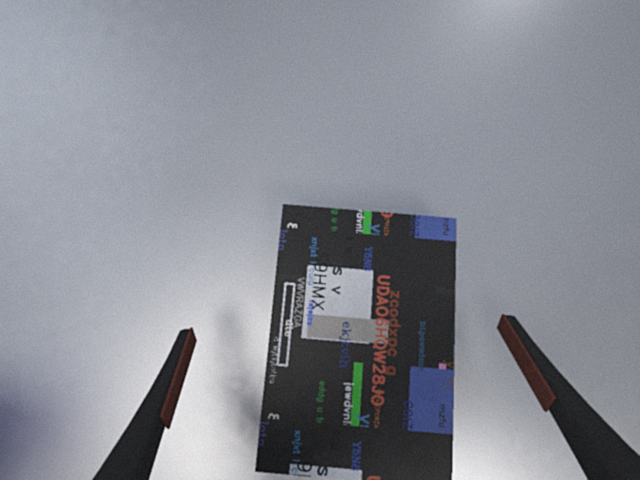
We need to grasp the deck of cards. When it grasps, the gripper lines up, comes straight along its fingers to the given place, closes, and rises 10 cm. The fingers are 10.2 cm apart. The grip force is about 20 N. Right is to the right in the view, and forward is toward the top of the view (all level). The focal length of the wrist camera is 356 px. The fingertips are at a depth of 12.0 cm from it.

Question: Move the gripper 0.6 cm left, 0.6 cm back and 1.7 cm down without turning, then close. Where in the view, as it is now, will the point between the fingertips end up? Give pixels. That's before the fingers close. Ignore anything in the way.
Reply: (328, 340)

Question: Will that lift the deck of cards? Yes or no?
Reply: Yes

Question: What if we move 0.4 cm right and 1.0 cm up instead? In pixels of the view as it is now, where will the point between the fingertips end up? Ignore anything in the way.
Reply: (362, 329)

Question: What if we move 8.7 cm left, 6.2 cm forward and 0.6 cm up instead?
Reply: (96, 145)
